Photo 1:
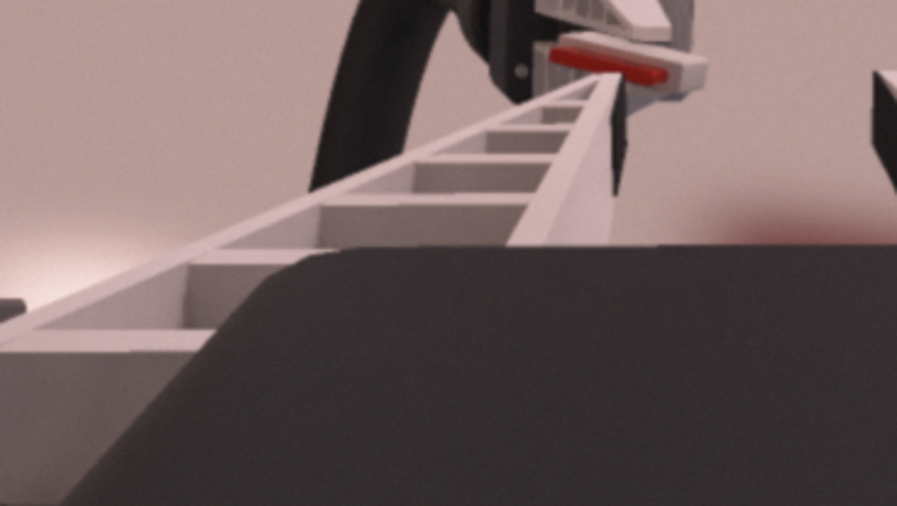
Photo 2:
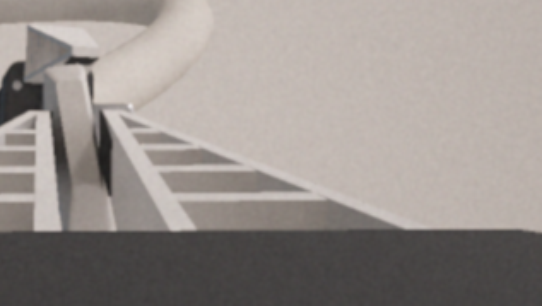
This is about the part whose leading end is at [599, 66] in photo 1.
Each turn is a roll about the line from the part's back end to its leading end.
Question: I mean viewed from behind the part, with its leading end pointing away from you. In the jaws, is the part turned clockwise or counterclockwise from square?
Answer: Counterclockwise

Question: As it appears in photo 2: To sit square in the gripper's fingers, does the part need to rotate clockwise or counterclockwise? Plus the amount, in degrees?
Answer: Clockwise, 7 degrees

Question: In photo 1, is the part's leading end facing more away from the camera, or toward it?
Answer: Toward

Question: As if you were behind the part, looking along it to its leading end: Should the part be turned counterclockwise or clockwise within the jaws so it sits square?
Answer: Clockwise

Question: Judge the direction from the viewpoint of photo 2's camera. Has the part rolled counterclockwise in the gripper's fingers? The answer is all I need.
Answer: Yes
